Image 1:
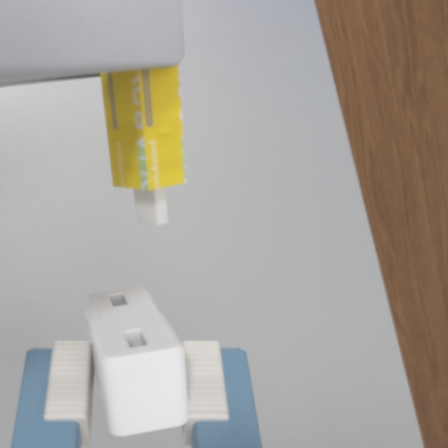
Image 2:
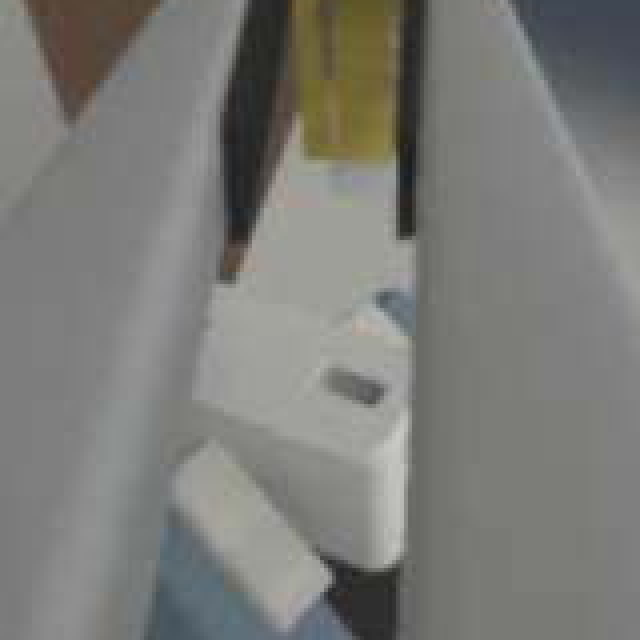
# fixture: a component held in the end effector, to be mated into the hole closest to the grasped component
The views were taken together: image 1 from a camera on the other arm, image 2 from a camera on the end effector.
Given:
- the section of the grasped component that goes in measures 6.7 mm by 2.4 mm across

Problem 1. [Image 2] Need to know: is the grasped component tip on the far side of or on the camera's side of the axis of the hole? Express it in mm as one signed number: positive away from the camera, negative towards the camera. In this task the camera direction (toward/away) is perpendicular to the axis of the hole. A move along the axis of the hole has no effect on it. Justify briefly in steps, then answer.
Image 2: tip at (363, 187), hole at (349, 383)
Image 1: tip at (152, 222), hole at (135, 337)
Let g be the gap along the axis, d the offset away from image 2's camera, and s the offset to the right in image 2
s ≈ 2.0 mm
In image 2 it looks 18.7 mm out along the axis: 0.7 g + 0.72 d - 0.01 s = 18.7
In image 1 it looks 5.1 mm across the axis (right is positive): 0.8 d + 0.59 s = 5.1
Solving: g = 21.7 mm, d = 4.9 mm
=> +4.9
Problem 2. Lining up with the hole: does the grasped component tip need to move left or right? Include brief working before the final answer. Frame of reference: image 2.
Tip at (363, 187), hole at (349, 383)
Gap along the axis ≈ 21.8 mm
Pushed straight in, it lands at (367, 347)
Its miss has a component of 18.6 px right
Scale that way ≈ 9.18 px/mm
Offset = 18.6 / 9.18 = 2.0 mm
=> Left
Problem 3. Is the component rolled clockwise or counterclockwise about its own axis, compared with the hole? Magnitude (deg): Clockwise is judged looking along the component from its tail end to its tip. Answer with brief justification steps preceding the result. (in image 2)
Across its tip, its midline runs from (332, 188) to (395, 187)
Matched to the hole, that would run from (335, 179) to (392, 195)
So it's rolled about 24° counterclockwise
=> Counterclockwise, 24°
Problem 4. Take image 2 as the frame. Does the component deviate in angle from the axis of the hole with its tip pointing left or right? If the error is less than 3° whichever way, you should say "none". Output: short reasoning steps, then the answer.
Tip at (363, 187)
20 mm back along its center line: (356, 26)
If it were straight, that would be at (359, 26)
The difference has a component of 3.6 px left
At about 9.92 px/mm, that's 3.6 / 9.92 = 0.4 mm
Its tail end leans asin(0.4 / 20) = 1° that way, so its tip points right
=> none
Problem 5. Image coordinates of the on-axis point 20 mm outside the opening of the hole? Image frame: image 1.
(125, 236)
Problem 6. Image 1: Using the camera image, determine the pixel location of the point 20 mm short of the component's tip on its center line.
(141, 104)
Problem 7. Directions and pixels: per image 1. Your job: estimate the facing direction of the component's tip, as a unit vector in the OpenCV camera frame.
[0.10, 0.93, 0.35]
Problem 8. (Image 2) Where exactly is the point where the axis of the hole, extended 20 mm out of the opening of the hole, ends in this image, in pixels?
(345, 234)
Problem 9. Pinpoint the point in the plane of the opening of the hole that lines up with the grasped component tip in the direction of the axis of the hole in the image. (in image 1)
(161, 332)
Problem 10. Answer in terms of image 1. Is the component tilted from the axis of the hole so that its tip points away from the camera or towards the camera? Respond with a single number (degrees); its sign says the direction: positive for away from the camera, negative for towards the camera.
-1
